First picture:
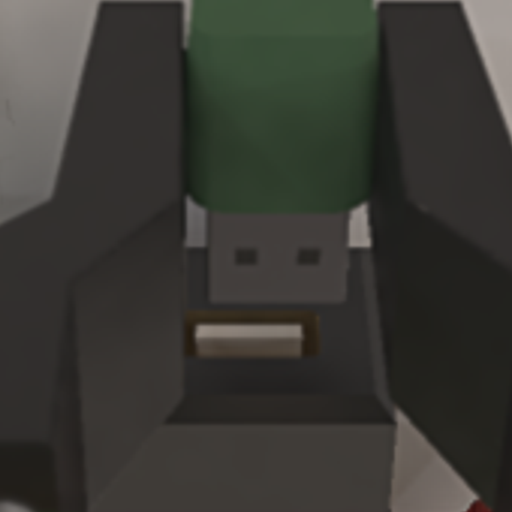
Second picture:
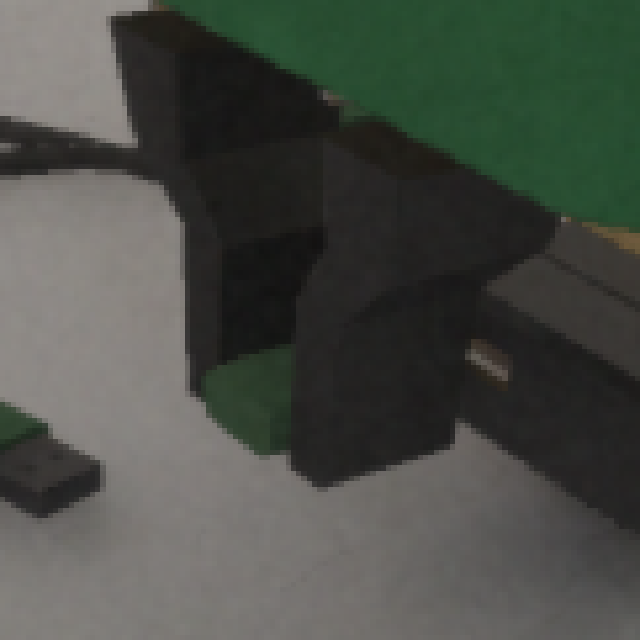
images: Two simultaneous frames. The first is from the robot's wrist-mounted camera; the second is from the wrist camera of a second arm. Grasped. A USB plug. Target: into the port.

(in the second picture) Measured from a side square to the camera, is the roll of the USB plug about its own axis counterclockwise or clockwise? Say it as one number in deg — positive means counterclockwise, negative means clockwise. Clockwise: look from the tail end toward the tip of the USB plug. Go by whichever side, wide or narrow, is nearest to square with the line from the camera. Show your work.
Across its tip, its midline runs from [425, 372] to [428, 341]
Square to the camera, that would run from [431, 373] to [422, 340]
So it's rolled about 34° clockwise
Final answer: -34
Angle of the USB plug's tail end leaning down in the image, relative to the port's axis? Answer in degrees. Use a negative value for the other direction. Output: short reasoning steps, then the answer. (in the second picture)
Tip at [427, 357]
30 mm back along its center line: [237, 413]
If it were straight, that would be at [237, 413]
The difference has a component of 0.0 px down in the image
At about 8.16 px/mm, that's 0.0 / 8.16 = 0.0 mm
Its tail end leans asin(0.0 / 30) = 0° that way
Final answer: 0
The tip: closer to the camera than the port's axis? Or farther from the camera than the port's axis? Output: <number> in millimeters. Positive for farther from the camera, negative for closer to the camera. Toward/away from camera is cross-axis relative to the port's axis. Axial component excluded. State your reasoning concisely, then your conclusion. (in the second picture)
The second picture: tip at [427, 357], port at [478, 357]
The first picture: tip at [275, 284], port at [249, 333]
Let g be the gap along the axis, d the offset away from the second picture's camera, and s the offset downward in the second picture
s ≈ -1.9 mm
In the second picture it looks 6.4 mm out along the axis: 0.8 g + 0.61 d = 6.4
In the first picture it looks 2.2 mm across the axis (right is positive): 0.81 d - 0.59 s = 2.2
Solving: g = 7.0 mm, d = 1.3 mm
Final answer: 1.3
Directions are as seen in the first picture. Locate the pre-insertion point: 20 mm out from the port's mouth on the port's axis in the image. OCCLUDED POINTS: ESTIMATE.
[252, 167]
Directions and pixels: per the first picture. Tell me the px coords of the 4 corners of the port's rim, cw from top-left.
[179, 310], [318, 310], [321, 356], [178, 356]
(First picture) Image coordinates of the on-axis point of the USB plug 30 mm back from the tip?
[283, 10]
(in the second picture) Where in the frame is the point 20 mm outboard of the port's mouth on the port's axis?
[358, 393]
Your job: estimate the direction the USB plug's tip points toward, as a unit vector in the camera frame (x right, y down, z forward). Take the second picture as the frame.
[0.79, -0.30, 0.53]
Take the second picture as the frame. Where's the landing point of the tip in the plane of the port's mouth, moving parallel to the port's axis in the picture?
[468, 345]
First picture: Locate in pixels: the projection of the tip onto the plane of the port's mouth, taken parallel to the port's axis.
[273, 340]
